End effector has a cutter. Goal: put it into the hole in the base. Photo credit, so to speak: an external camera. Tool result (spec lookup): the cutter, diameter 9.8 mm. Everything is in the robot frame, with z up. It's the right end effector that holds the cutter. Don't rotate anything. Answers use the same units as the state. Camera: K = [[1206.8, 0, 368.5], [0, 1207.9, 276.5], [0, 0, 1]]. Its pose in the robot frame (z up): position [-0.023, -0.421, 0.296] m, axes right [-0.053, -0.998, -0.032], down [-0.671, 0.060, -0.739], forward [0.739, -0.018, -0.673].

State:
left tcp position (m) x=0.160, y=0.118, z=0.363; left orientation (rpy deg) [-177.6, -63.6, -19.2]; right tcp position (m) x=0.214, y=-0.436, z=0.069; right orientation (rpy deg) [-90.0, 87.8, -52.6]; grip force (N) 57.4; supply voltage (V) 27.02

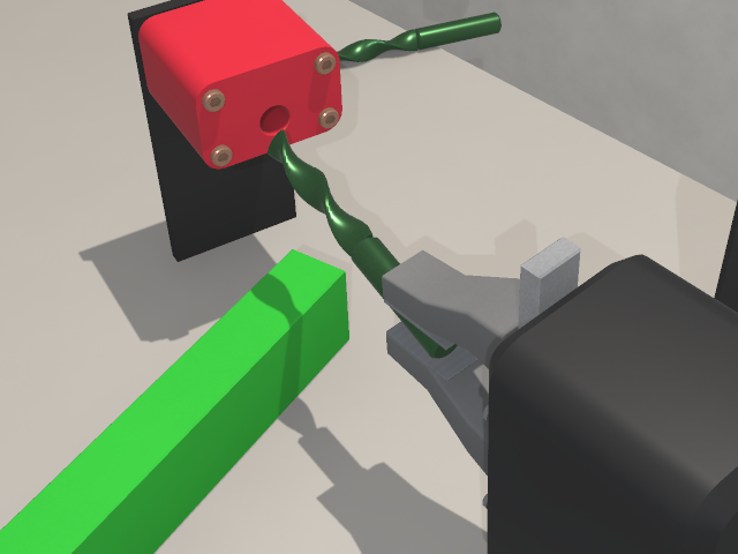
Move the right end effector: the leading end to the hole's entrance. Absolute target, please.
x=0.225, y=-0.436, z=0.069
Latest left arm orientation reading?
[-177.6, -63.6, -19.2]
